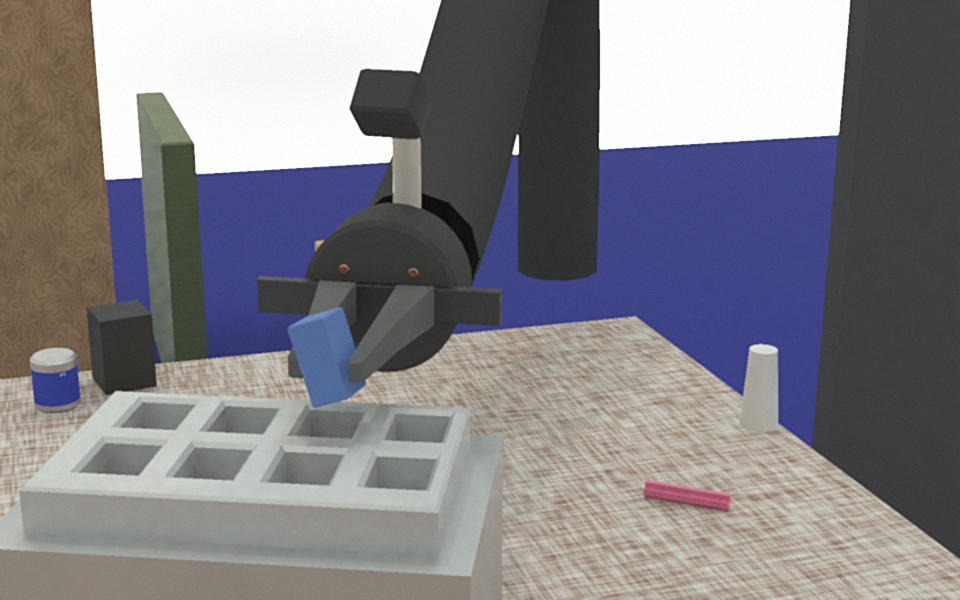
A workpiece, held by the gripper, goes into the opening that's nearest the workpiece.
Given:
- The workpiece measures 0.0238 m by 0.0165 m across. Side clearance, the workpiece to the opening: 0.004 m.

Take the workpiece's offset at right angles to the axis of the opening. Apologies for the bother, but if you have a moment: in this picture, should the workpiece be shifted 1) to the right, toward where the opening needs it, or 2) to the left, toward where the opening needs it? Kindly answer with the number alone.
2

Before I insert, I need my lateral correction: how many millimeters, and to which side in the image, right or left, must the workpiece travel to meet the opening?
4.9 mm, left

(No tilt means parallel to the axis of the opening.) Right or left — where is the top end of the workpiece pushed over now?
It is pushed over to the left.

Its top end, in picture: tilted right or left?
left

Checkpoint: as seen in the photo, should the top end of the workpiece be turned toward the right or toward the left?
right

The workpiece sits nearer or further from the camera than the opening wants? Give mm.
Nearer, 6.5 mm.

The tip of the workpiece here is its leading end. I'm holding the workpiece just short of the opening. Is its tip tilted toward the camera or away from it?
Toward the camera.

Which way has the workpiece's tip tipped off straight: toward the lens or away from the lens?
Toward the lens, by 13°.

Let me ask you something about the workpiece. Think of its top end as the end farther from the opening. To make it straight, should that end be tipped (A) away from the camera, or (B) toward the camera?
B
